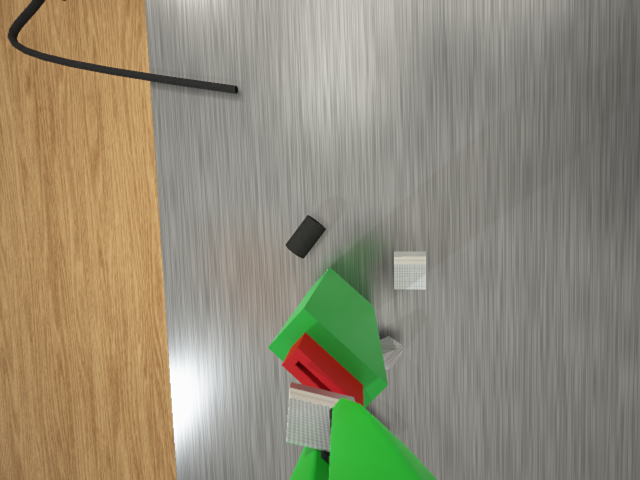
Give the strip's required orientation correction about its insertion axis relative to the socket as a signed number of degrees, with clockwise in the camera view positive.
25°
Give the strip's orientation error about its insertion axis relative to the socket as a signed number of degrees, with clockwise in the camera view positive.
-25°
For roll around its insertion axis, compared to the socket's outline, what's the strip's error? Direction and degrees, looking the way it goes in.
Counterclockwise 25°
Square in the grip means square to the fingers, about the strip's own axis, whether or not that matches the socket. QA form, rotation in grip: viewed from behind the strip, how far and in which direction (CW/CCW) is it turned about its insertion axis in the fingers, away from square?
25° CCW
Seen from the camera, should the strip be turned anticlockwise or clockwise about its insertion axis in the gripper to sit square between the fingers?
Clockwise
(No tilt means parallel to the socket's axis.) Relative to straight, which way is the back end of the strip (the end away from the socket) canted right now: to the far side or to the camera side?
Camera side
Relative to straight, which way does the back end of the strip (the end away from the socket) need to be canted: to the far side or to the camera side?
Far side
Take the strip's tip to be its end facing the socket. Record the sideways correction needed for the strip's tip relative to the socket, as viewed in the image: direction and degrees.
Right, 11°
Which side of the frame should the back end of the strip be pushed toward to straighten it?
Left
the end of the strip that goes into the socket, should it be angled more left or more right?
right
